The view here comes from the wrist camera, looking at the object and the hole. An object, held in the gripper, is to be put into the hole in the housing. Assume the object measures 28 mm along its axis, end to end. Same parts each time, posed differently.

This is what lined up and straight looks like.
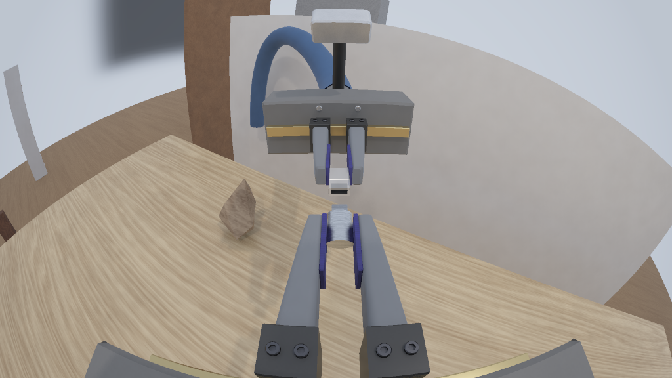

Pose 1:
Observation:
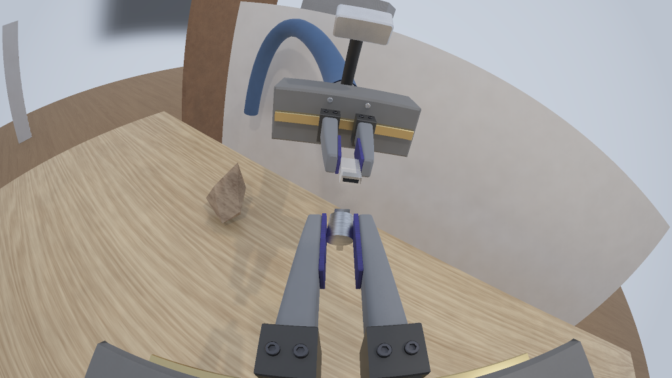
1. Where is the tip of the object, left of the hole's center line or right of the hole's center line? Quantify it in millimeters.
5.6 mm left
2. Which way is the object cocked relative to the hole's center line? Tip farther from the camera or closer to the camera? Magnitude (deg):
11° farther
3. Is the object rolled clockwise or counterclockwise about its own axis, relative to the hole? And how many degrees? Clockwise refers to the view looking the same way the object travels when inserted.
8° counterclockwise
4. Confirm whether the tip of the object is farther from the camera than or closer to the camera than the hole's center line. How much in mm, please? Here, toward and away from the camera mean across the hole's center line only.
6.4 mm farther
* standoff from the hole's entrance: 18.5 mm

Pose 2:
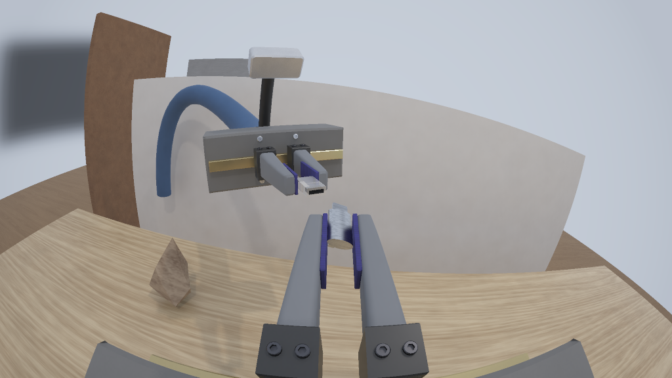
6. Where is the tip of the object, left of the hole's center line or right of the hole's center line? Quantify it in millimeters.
5.4 mm right
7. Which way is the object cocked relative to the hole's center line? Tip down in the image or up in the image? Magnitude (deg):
15° up
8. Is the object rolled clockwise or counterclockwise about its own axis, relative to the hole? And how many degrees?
18° clockwise
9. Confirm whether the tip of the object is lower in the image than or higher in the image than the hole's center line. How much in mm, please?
1.9 mm lower
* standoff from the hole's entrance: 19.6 mm

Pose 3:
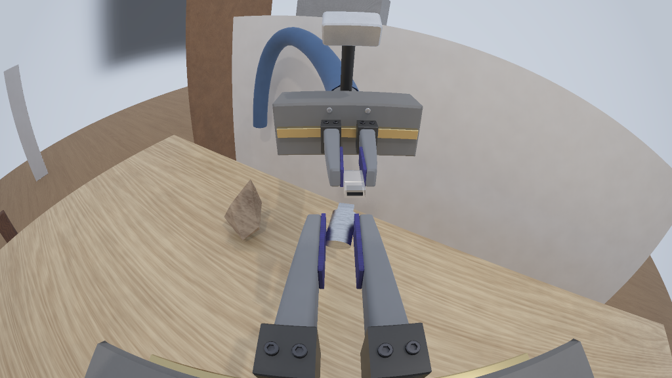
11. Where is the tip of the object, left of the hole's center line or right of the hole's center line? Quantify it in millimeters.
5.0 mm left
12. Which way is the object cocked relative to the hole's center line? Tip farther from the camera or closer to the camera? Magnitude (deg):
2° closer
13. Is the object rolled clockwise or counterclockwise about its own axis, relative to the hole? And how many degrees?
0°
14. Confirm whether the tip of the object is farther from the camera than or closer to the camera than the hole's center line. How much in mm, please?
3.6 mm closer
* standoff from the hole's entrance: 13.6 mm

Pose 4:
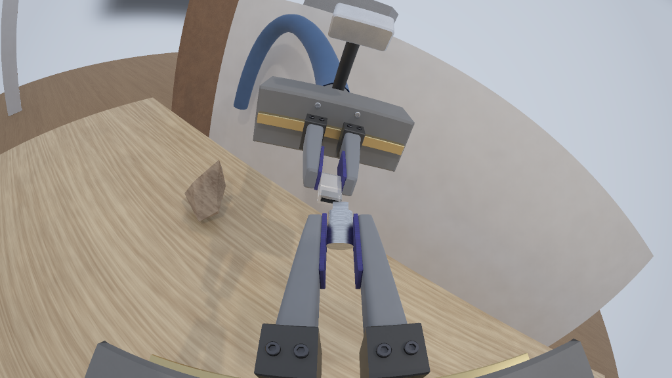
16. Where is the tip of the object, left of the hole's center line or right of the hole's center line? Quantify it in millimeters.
5.9 mm right
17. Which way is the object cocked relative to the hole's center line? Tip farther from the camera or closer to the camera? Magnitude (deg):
7° closer
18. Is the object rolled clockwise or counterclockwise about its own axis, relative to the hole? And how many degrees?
14° counterclockwise
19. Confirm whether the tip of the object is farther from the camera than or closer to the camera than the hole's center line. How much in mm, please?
0.8 mm farther
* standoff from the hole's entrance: 0.3 mm

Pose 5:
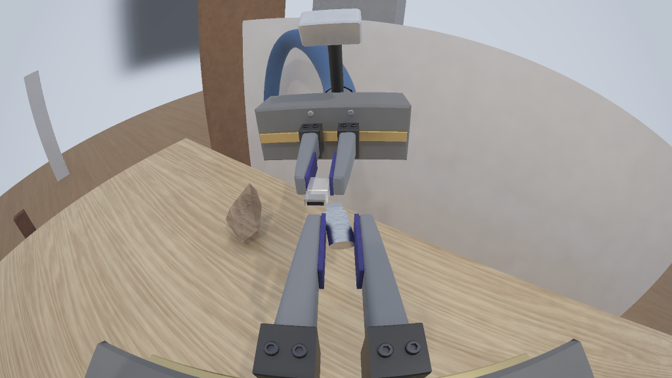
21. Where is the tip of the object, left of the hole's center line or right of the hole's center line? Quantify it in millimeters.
9.6 mm right
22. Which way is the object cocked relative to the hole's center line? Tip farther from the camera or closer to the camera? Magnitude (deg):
2° closer
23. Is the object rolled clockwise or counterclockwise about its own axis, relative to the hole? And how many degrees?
6° clockwise
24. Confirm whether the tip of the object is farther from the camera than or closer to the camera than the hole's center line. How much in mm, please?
4.0 mm closer
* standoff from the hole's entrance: 2.2 mm

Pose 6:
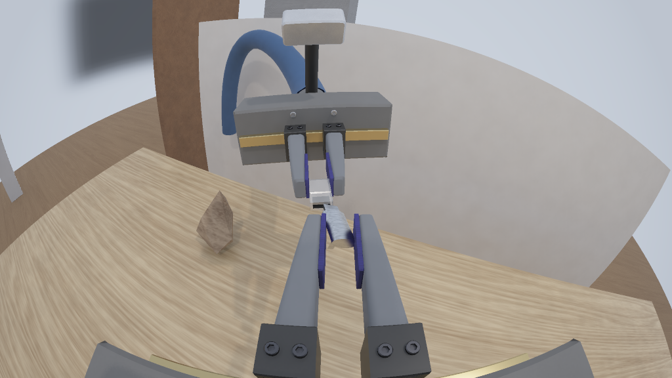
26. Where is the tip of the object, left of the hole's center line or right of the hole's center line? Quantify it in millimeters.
4.4 mm right
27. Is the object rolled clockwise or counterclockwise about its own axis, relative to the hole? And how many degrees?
22° clockwise
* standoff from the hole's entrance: 0.7 mm

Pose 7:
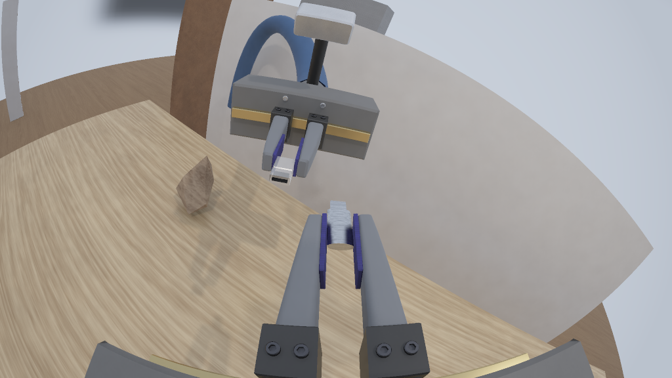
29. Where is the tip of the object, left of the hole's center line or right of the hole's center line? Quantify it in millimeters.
33.8 mm right
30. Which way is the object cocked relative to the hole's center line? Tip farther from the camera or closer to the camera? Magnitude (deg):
8° closer
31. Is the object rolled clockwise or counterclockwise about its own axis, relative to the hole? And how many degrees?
3° counterclockwise
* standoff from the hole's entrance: 16.0 mm
